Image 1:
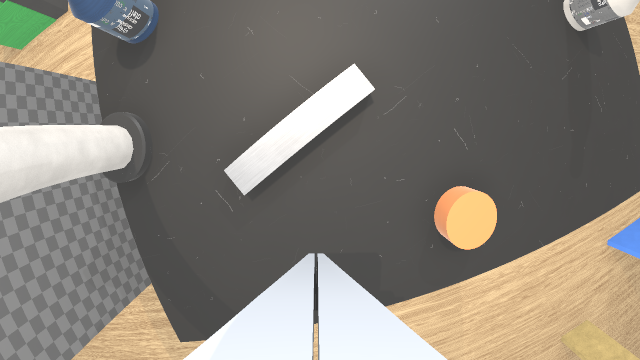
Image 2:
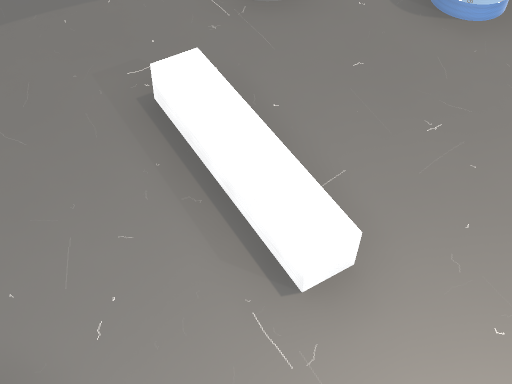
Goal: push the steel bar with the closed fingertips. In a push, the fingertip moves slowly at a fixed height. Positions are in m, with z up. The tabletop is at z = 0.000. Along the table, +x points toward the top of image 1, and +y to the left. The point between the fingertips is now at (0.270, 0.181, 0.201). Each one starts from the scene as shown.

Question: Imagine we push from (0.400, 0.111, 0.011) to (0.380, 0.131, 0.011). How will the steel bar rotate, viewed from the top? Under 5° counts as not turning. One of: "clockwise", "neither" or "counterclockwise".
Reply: neither

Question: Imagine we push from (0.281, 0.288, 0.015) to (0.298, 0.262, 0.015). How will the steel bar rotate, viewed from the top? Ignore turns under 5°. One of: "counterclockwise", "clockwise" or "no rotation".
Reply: no rotation

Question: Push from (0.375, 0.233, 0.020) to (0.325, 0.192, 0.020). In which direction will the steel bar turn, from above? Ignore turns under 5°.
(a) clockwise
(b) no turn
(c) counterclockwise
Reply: c

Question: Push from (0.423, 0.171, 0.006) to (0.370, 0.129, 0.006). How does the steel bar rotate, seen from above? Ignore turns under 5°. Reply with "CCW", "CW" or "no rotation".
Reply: CW

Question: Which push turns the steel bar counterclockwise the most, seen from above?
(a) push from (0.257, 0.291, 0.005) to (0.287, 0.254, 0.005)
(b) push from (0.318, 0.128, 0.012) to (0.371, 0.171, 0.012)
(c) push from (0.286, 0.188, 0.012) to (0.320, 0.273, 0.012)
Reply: (b)

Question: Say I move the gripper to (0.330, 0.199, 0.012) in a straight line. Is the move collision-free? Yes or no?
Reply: No

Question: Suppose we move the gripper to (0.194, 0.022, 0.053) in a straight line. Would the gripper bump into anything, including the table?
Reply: No.
